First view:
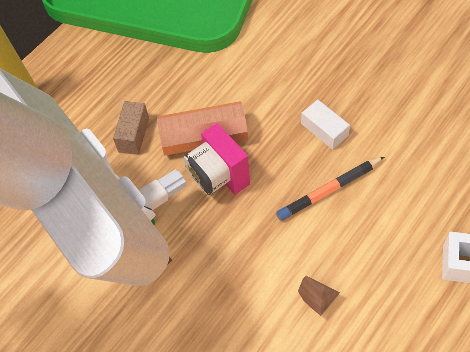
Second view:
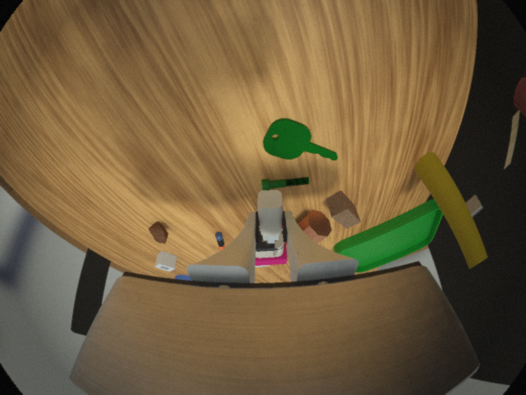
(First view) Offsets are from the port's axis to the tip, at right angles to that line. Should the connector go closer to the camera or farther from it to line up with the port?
Farther
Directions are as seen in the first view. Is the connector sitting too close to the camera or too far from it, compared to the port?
Too close
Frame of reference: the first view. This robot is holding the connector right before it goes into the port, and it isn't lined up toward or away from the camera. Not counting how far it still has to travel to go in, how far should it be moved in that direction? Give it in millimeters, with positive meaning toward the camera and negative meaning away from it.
-3.7 mm
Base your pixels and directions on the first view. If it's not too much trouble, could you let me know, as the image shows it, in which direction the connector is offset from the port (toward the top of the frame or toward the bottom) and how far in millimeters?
Toward the top of the frame, 2.5 mm
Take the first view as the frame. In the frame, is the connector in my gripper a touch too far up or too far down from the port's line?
up
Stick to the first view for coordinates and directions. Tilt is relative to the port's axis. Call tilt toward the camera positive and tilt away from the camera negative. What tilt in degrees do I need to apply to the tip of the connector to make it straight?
+4°
